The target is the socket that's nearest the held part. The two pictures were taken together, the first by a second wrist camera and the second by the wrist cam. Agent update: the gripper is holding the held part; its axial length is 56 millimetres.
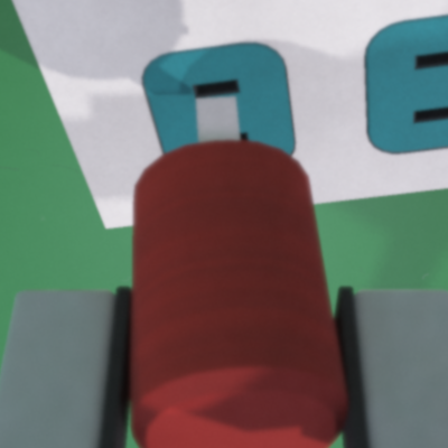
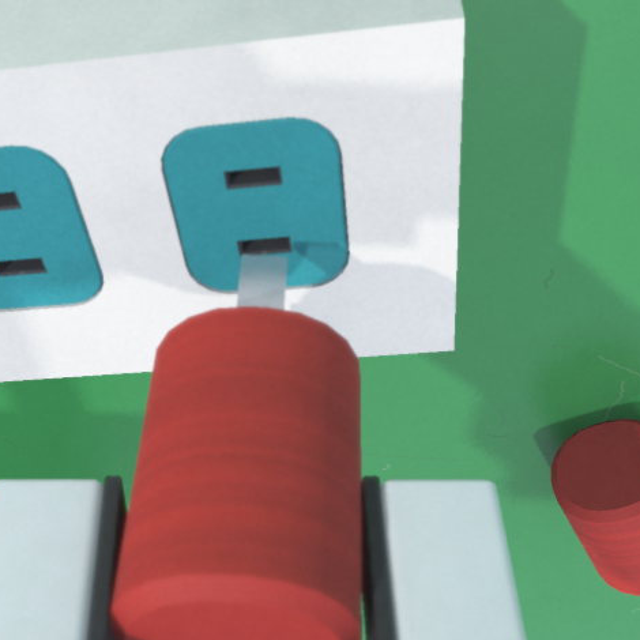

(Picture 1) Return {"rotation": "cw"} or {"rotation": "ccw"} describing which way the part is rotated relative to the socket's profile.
{"rotation": "cw"}

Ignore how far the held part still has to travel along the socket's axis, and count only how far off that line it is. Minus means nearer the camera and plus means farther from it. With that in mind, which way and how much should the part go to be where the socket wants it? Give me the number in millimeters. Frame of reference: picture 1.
+6 mm

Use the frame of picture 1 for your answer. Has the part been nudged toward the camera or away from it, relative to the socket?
Toward it

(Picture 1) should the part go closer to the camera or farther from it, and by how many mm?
farther from the camera, 6 mm

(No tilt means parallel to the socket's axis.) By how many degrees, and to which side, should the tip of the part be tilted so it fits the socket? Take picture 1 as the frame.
2° to the right

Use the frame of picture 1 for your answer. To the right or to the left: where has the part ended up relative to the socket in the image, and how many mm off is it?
To the left, 1 mm

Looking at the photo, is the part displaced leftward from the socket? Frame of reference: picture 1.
Yes
